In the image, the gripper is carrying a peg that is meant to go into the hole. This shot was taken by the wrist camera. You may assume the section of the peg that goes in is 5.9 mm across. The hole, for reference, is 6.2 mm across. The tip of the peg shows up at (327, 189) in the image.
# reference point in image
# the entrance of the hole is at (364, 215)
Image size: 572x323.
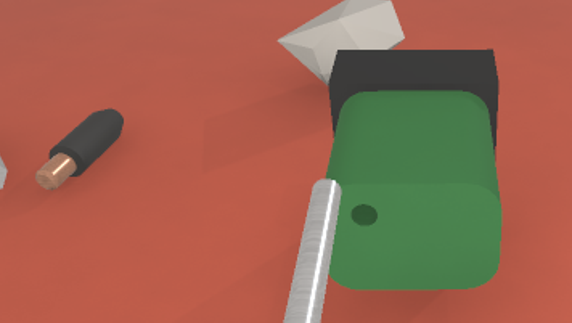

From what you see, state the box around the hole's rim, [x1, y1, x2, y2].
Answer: [351, 204, 377, 225]
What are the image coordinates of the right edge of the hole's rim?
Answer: (377, 217)
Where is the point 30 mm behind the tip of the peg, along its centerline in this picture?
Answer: (308, 287)
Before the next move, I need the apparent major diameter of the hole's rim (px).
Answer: 27 px
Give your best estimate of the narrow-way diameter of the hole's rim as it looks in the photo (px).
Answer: 21 px
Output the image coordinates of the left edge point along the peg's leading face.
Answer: (315, 187)
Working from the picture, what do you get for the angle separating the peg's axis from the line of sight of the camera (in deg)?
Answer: 36°
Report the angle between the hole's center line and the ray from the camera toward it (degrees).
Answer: 35°
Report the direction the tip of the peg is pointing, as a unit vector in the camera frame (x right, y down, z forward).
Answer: [-0.02, -0.62, 0.78]
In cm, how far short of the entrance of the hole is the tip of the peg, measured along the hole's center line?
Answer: 1.1 cm
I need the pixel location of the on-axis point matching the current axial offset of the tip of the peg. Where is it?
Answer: (360, 244)
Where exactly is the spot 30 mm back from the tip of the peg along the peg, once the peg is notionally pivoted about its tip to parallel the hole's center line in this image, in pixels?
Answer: (307, 283)
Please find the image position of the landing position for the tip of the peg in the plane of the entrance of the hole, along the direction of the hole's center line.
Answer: (333, 161)
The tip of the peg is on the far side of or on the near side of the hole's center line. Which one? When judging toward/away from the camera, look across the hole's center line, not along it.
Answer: near side
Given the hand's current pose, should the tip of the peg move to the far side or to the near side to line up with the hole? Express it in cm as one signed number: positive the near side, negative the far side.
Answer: -1.3
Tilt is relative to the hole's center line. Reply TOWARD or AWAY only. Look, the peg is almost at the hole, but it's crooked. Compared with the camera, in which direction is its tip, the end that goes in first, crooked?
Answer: TOWARD
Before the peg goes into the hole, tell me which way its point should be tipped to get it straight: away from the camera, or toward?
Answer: Away
